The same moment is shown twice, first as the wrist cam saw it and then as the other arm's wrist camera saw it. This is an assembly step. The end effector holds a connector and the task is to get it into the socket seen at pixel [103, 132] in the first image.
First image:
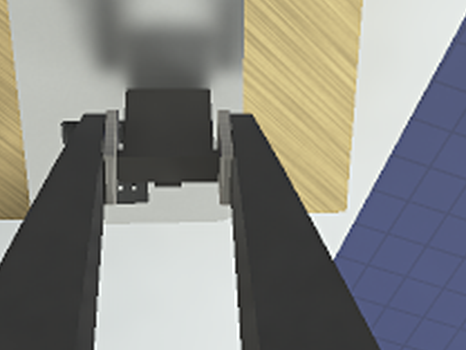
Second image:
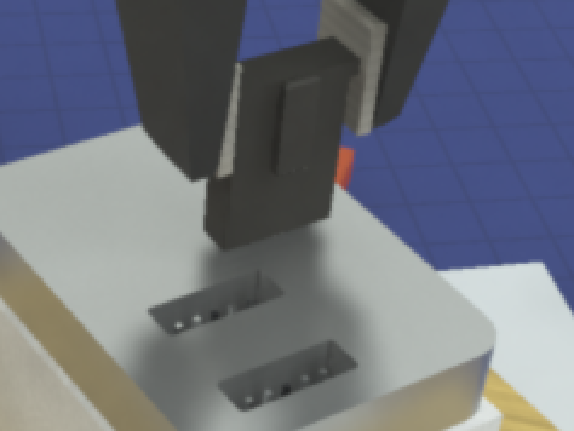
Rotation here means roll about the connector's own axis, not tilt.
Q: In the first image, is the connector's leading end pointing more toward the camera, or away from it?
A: away
